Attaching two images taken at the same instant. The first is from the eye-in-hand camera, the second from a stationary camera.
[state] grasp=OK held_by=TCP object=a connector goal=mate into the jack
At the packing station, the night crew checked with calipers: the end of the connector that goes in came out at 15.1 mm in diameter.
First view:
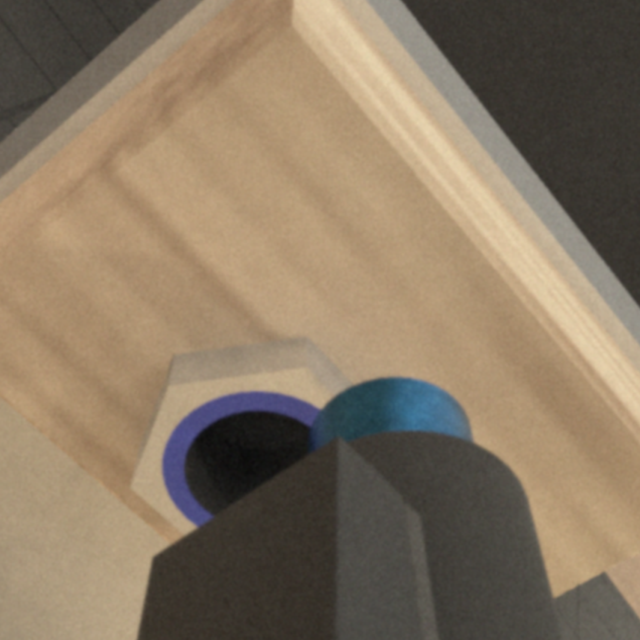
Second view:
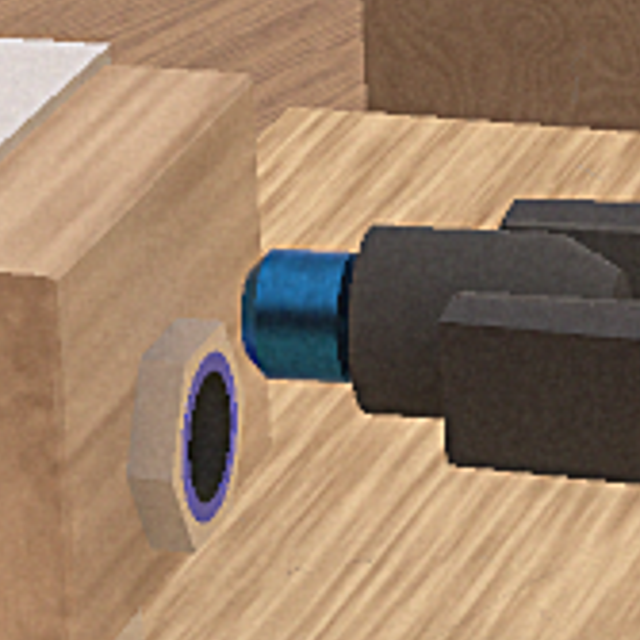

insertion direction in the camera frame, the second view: [-0.90, -0.03, 0.43]
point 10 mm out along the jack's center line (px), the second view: (291, 444)
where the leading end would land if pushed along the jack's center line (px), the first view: (384, 391)
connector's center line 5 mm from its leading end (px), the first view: (392, 462)
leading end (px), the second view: (252, 312)
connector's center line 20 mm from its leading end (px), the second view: (422, 322)
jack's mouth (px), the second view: (209, 436)
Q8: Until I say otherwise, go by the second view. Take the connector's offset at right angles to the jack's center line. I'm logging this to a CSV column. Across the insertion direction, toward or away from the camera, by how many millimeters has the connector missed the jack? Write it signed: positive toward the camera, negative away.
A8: 6
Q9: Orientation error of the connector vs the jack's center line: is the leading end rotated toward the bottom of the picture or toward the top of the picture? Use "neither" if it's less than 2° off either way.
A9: neither
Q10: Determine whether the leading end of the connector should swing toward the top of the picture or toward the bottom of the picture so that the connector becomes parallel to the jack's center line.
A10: up
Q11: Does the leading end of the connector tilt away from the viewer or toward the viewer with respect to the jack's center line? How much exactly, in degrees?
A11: toward, 3°
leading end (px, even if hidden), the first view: (387, 427)
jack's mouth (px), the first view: (259, 472)
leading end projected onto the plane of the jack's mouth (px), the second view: (202, 308)
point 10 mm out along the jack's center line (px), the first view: (255, 536)
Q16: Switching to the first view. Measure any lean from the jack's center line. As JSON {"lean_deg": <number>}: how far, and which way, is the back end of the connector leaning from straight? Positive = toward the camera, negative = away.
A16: {"lean_deg": -2}
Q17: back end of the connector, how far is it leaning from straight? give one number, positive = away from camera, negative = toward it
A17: +2°
